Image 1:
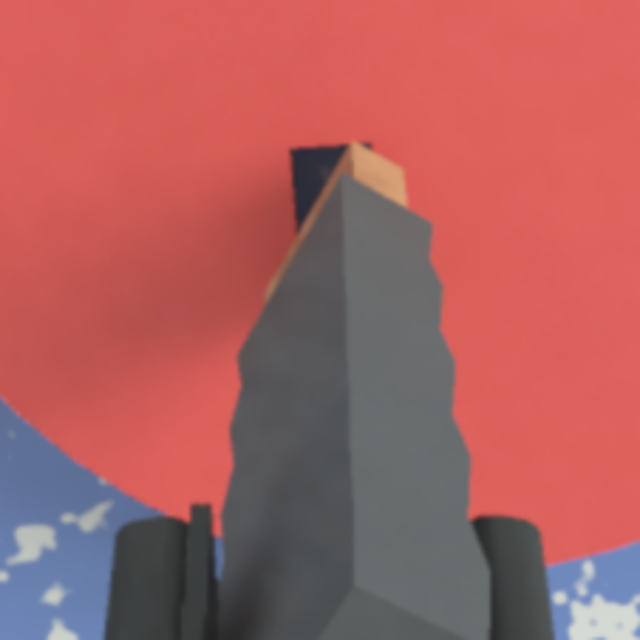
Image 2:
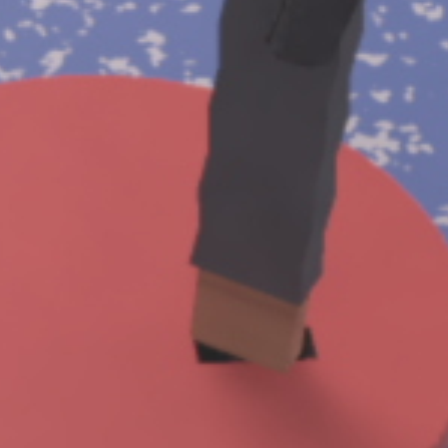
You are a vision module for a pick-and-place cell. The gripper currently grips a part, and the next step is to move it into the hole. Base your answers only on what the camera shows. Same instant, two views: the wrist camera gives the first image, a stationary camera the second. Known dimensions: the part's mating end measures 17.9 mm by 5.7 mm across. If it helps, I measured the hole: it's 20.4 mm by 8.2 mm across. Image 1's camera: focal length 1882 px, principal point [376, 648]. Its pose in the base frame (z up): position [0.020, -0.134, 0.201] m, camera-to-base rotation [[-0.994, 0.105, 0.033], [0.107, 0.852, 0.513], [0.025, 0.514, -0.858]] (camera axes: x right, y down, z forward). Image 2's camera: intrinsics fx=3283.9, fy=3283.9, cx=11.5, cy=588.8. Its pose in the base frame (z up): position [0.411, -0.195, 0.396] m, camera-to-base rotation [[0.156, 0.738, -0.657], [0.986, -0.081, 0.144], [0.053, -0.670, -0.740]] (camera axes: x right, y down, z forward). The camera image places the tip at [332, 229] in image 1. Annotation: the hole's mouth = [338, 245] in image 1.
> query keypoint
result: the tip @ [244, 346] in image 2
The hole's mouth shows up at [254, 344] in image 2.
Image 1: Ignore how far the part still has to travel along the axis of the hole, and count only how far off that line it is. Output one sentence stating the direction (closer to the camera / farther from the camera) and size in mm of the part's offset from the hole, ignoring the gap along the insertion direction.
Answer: The part is 1.7 mm closer to the camera.
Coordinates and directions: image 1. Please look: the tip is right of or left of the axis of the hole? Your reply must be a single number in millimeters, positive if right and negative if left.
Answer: -0.6
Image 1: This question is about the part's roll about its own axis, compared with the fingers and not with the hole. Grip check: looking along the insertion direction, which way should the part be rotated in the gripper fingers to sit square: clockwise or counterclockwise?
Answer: Counterclockwise
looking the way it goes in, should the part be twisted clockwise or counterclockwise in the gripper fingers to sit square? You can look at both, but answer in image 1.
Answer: counterclockwise
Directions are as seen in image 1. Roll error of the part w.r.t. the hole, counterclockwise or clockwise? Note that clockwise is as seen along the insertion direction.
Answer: clockwise
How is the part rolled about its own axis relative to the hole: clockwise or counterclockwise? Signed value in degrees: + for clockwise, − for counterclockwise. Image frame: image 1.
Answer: 34
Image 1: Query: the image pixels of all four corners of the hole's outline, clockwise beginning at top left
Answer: [288, 147], [372, 142], [385, 338], [305, 343]
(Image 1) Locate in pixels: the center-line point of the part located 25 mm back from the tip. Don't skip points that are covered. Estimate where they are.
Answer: [333, 319]
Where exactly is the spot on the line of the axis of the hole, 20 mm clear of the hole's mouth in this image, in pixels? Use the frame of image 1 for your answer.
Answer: [340, 317]
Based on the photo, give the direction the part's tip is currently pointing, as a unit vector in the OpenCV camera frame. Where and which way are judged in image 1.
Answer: [-0.03, -0.51, 0.86]
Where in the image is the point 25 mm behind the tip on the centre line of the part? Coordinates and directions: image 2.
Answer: [260, 234]
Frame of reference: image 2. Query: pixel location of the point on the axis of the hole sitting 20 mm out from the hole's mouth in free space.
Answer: [267, 256]
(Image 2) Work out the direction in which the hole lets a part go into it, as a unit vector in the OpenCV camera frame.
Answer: [-0.05, 0.67, 0.74]
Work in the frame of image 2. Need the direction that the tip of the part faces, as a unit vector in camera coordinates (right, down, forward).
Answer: [-0.05, 0.67, 0.74]
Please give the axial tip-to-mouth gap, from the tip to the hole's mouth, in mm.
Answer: 0.2
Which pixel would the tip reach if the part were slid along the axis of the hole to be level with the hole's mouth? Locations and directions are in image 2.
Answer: [244, 347]
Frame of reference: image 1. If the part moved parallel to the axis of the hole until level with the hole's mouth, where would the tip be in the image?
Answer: [332, 228]
